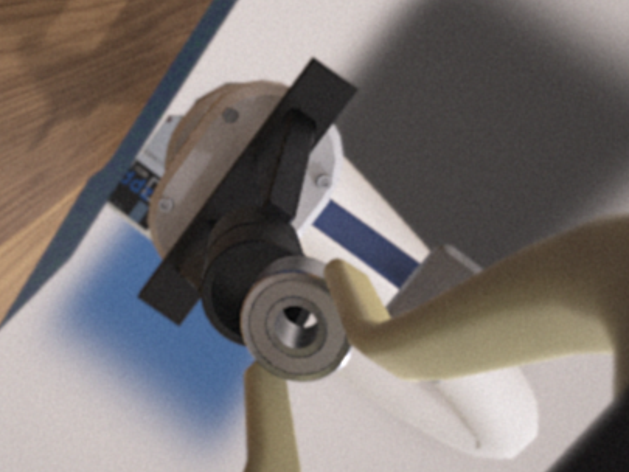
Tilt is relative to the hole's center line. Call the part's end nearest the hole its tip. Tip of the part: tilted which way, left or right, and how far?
11° to the right

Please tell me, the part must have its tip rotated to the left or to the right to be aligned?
To the left.

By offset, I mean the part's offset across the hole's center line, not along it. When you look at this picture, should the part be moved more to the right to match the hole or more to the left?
left

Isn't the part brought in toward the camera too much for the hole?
Yes

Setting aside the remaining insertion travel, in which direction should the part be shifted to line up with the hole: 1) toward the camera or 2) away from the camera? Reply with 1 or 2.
2

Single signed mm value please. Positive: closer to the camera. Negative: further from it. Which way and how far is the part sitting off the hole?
3.2

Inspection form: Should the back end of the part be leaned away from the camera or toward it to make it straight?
The back end should be leaned 7° away from the camera.
